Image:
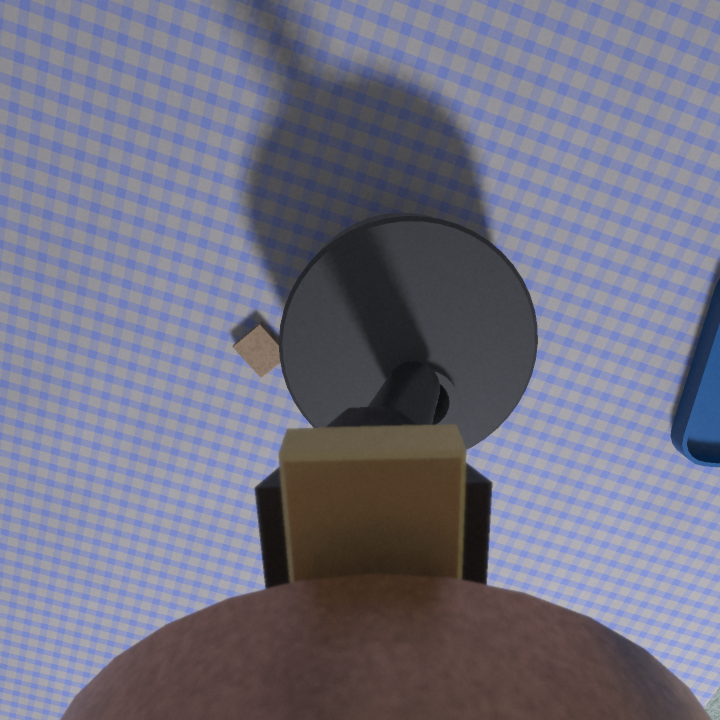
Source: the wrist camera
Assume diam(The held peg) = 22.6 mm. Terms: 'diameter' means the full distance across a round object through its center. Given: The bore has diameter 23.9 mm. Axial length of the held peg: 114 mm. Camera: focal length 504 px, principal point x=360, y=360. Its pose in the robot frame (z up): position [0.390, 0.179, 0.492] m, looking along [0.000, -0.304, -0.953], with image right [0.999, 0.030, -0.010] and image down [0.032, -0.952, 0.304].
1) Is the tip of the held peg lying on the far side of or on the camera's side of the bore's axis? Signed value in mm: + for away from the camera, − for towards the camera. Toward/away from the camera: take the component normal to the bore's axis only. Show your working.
Tip at x=413, y=387, bore at x=422, y=403
Gap along the axis ≈ 4.6 mm
Pushed straight in, it lands at x=412, y=383
Its miss has a component of 22.2 px towards the camera
Scale that way ≈ 2.12 px/mm
Offset = 22.2 / 2.12 = 10.5 mm
Answer: -10.5
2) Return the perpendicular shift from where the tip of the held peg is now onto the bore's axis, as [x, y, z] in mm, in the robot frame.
[5.0, -9.4, 0.0]
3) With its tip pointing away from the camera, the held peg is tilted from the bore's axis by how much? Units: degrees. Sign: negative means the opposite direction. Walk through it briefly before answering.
Tip at x=413, y=387
30 mm back along its center line: x=404, y=407
If it were straight, that would be at x=420, y=415
The difference has a component of 11.2 px towards the camera
At about 2.49 px/mm, that's 11.2 / 2.49 = 4.5 mm
Its tail end leans asin(4.5 / 30) = 9° that way, so its tip points away from the camera
Answer: 9
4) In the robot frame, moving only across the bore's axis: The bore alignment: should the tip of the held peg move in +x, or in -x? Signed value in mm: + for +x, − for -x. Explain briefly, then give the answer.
Move right ≈ 1.9 mm, along [0.95, 0.30, 0.00]
Move away from the camera ≈ 10.5 mm, along [0.30, -0.95, 0.00]
x: 1.9 × 0.95 + 10.5 × 0.3 = 5.0 mm
Answer: 5.0
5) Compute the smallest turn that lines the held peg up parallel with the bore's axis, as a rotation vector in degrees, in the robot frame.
[5, 12, 0]
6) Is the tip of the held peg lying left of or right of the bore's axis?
left
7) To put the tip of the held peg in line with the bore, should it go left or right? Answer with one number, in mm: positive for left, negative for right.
-1.9
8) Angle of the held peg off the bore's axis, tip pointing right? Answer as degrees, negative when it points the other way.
10
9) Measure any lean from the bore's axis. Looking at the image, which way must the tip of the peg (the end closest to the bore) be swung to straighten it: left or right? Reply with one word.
left
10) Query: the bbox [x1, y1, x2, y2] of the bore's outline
[395, 378, 449, 428]
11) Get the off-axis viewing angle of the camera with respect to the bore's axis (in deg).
24°
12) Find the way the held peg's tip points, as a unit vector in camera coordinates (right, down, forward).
[0.22, -0.20, 0.96]
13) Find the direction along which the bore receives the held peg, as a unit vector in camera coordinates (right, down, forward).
[0.01, -0.30, 0.95]
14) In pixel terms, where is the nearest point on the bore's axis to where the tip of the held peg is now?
x=423, y=407
